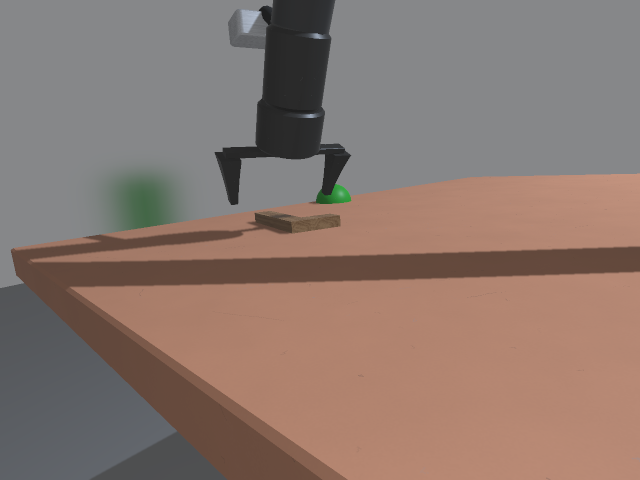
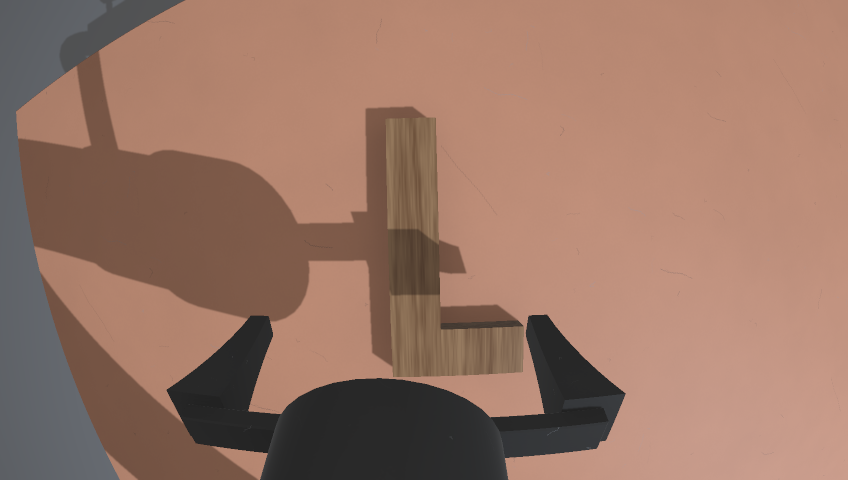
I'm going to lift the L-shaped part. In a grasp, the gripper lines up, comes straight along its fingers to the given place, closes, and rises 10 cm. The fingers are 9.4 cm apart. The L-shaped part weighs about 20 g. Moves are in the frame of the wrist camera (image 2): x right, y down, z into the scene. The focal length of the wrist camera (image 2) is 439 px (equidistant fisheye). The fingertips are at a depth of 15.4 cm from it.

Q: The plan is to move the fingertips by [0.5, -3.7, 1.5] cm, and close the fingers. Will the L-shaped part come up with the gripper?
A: No

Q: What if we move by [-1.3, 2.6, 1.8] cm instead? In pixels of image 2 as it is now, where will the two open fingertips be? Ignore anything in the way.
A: [259, 375] and [482, 379]

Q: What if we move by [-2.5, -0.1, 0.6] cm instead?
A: [217, 317] and [456, 320]
